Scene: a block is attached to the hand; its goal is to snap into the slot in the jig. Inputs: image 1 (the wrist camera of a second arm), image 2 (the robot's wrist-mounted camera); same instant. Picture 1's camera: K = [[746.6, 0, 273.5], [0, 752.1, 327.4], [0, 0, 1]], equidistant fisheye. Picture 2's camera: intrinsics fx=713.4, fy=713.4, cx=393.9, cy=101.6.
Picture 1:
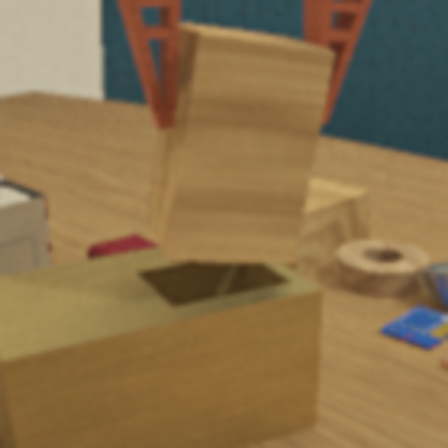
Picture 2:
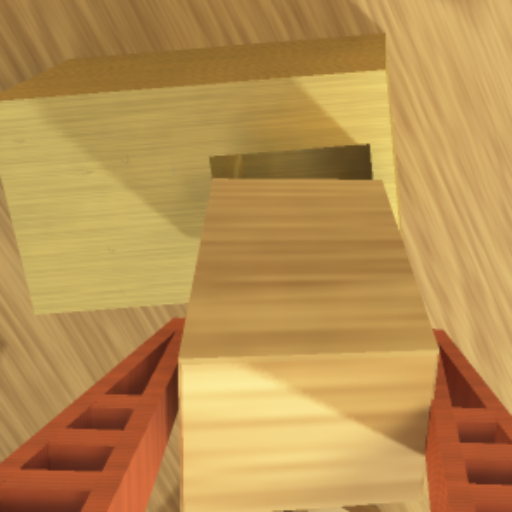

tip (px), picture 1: (218, 244)
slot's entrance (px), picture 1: (212, 276)
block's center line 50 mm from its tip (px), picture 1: (244, 79)
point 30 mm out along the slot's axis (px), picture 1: (211, 182)
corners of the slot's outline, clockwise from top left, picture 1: (135, 272), (245, 251), (292, 282), (172, 307)
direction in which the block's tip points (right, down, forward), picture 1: [-0.17, 0.89, 0.42]
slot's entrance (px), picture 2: (296, 207)
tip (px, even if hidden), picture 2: (296, 235)
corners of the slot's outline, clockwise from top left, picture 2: (208, 156), (369, 143), (380, 256), (226, 268)
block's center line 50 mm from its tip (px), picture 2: (305, 380)
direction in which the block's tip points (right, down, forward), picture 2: [-0.16, -0.32, 0.94]
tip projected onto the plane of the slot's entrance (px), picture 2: (301, 215)
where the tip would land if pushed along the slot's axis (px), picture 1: (218, 278)

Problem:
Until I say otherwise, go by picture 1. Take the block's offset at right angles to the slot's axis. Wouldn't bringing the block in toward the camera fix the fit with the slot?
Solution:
No

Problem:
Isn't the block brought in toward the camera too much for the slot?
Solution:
Yes

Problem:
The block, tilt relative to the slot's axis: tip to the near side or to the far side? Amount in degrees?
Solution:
near side, 0.3°

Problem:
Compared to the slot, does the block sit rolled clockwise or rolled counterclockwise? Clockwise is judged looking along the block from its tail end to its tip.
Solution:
clockwise

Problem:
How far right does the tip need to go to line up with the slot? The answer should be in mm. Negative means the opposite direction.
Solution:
-1.9

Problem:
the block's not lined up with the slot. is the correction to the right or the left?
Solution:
to the left

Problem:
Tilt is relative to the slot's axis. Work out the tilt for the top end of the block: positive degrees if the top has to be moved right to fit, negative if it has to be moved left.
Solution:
-8.9°

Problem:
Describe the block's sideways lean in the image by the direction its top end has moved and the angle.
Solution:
Right, 8.9°

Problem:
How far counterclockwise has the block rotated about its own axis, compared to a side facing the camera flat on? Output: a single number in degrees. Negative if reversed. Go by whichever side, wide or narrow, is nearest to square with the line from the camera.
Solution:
19.7
